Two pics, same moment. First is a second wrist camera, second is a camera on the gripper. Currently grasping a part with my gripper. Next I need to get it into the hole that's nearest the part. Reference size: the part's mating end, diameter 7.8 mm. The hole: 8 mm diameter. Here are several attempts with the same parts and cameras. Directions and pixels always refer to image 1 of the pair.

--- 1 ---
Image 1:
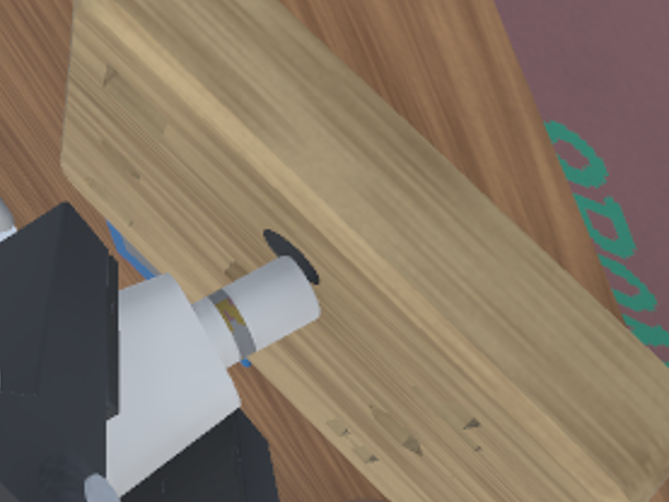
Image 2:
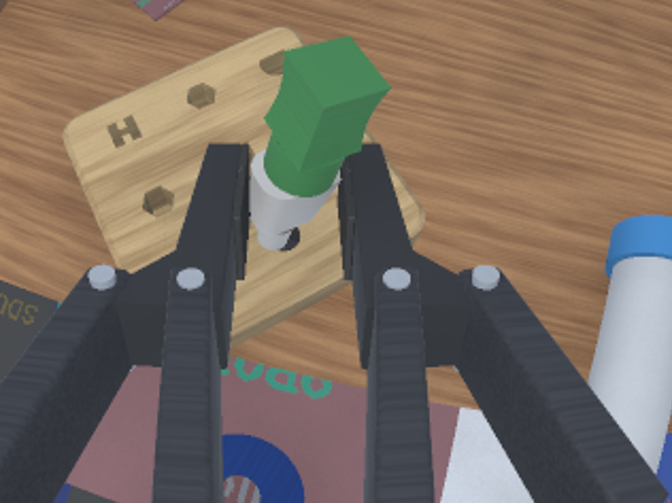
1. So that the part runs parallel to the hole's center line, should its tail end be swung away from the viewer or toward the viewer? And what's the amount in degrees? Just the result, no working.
Toward, 2 degrees
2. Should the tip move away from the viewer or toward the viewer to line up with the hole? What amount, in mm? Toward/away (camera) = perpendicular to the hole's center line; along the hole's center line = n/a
Toward, 0.8 mm
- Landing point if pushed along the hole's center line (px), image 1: (309, 277)

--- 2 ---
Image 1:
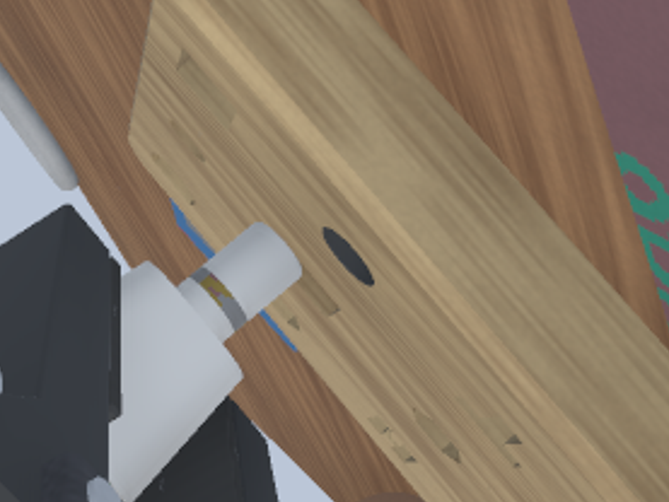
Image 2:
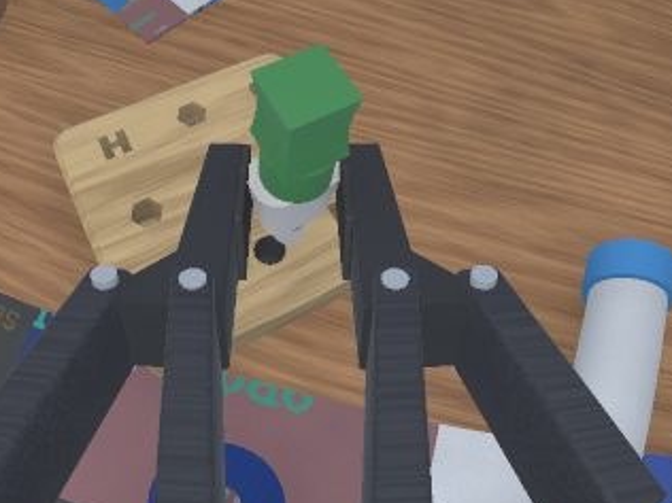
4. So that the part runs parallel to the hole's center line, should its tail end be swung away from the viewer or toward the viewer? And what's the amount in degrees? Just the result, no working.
Away, 1 degree
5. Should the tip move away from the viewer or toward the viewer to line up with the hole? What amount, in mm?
Toward, 0.8 mm
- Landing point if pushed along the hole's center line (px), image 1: (313, 219)

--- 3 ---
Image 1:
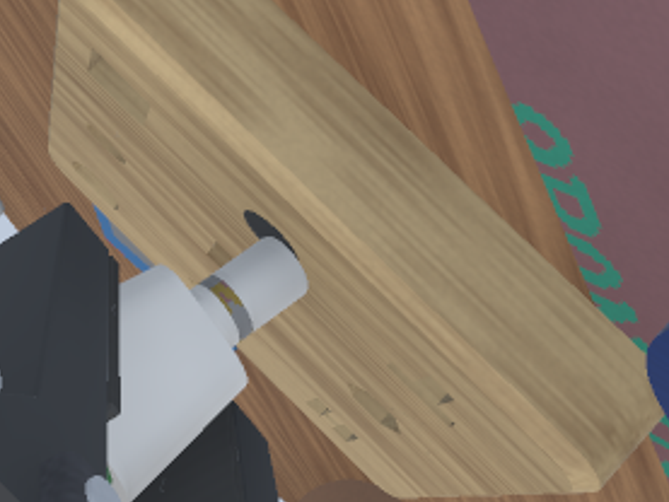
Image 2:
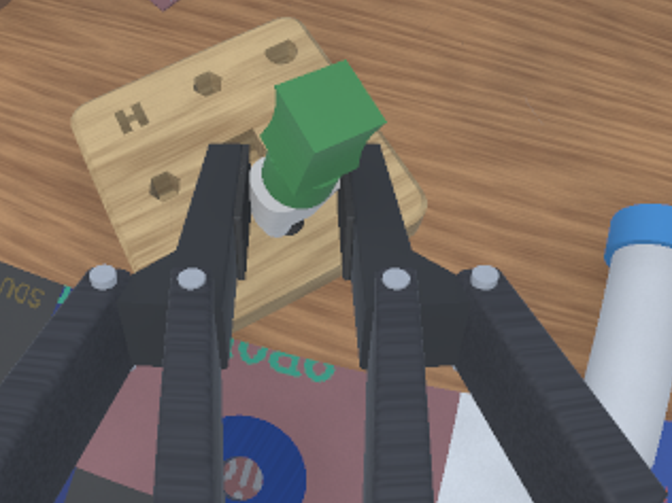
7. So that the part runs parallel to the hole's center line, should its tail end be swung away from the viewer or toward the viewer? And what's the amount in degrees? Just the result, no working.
Away, 6 degrees
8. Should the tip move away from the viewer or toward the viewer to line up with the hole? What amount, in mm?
Toward, 0.6 mm
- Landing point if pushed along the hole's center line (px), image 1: (291, 259)

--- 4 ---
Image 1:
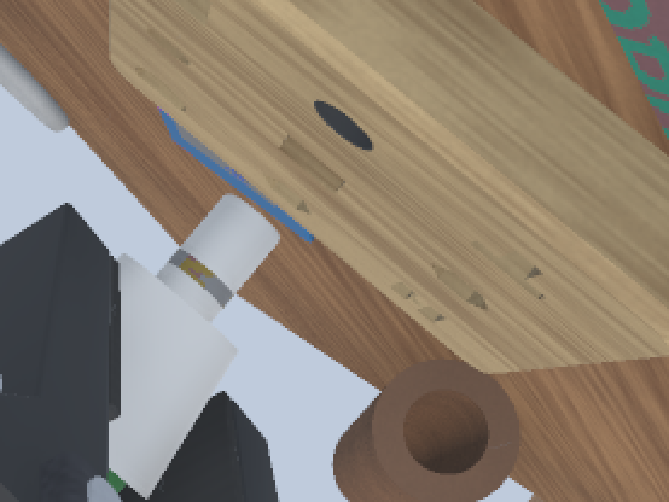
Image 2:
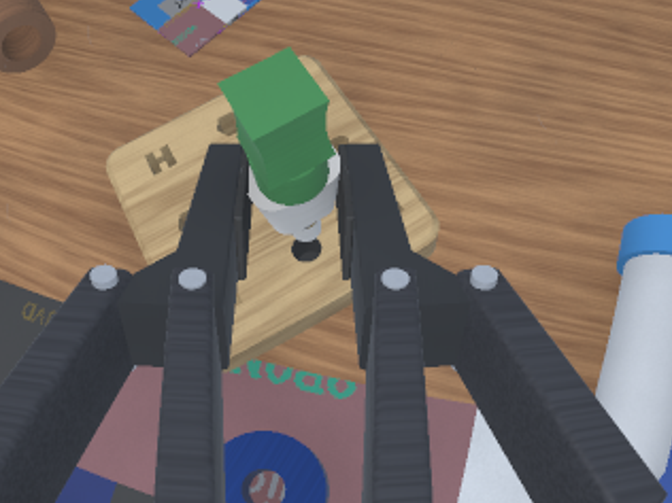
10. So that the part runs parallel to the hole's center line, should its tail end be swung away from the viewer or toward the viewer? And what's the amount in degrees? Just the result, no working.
0 degrees
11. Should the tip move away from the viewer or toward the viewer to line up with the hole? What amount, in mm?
Away, 0.9 mm
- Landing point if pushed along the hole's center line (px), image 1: (336, 117)

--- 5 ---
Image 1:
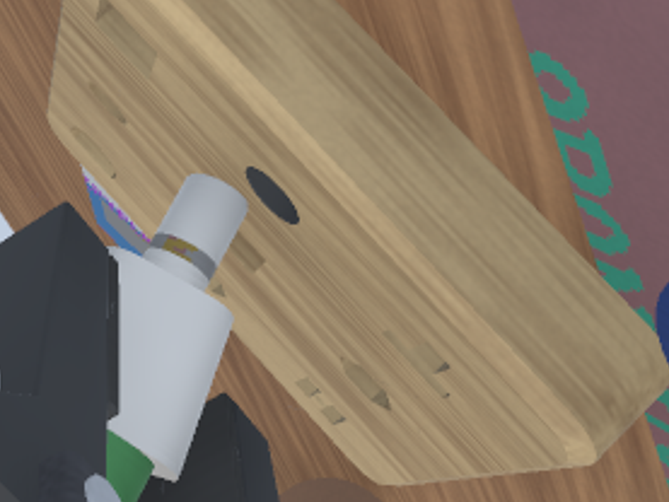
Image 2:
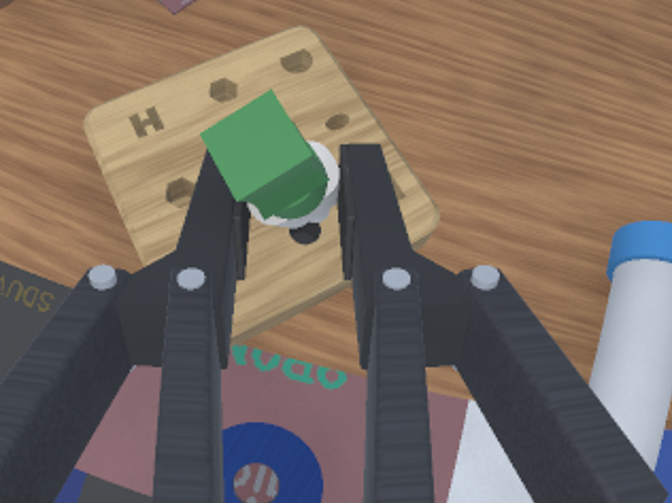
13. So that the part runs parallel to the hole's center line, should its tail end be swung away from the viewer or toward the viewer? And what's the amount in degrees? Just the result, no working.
Away, 5 degrees
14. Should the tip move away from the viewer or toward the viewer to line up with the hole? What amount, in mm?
Toward, 3.1 mm
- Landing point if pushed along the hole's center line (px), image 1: (240, 172)
